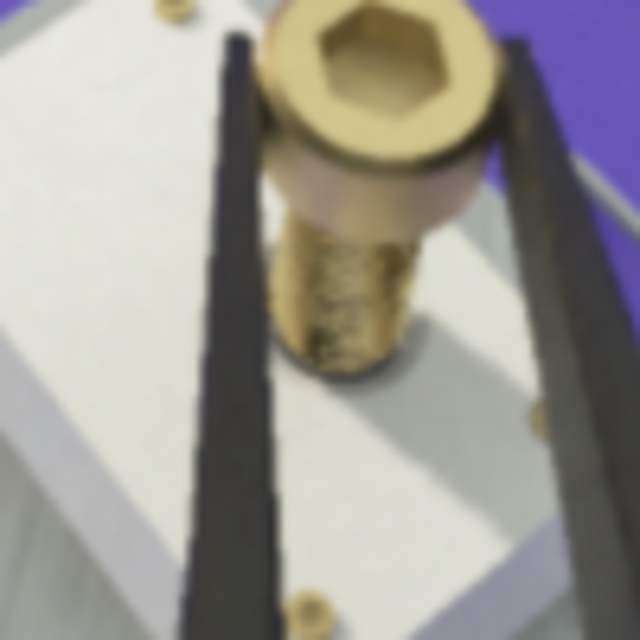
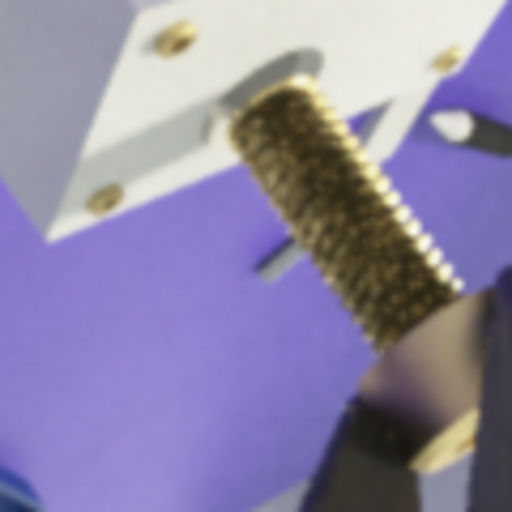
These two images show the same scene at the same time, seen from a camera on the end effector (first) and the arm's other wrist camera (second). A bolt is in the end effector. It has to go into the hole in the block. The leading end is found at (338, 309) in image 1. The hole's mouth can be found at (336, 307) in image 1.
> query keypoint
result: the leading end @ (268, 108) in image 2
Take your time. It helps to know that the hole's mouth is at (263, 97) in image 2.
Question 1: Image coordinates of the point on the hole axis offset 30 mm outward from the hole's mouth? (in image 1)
(355, 137)
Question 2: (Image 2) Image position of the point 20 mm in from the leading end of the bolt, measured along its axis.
(372, 255)
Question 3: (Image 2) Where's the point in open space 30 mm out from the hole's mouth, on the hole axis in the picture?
(426, 314)
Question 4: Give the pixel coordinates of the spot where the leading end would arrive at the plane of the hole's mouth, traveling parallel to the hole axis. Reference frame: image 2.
(260, 96)
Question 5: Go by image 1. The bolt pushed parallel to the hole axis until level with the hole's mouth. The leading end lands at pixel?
(337, 318)
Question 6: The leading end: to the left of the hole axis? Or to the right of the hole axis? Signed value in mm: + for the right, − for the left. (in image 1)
0
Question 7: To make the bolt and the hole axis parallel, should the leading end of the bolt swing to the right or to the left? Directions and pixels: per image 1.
right
